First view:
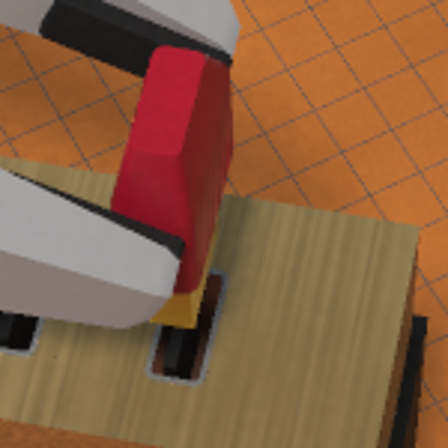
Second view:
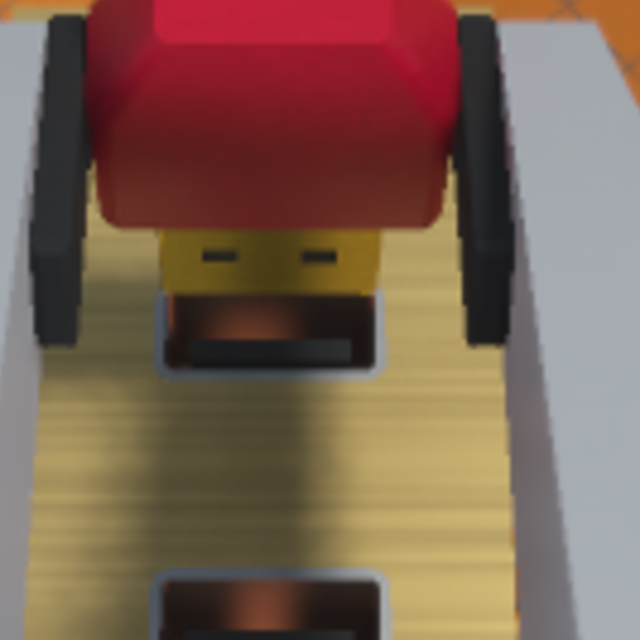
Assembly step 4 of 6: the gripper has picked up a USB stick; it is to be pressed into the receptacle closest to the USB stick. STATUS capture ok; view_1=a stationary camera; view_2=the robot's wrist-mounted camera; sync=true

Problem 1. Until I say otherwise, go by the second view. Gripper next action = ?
It's lined up and straight, so slide it straight in.
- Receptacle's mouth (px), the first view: (187,324)
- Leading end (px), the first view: (184,273)
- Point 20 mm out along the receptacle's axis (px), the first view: (177,224)
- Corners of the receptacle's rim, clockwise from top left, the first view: (177,268), (224,276), (198,382), (149,373)
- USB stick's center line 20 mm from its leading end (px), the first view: (174,166)
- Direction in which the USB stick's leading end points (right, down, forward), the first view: [-0.02, 0.49, 0.87]
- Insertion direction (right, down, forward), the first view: [-0.02, 0.49, 0.87]
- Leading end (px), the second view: (269,258)
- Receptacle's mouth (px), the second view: (270,330)
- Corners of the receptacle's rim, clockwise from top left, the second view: (165,291), (375,291), (376,370), (164,370)
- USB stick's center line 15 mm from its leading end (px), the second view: (271,144)
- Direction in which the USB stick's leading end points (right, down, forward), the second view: [-0.01, 0.41, 0.91]
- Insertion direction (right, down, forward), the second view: [0.00, 0.41, 0.91]
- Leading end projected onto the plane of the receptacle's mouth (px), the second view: (269,327)
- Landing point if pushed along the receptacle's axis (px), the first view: (189,324)
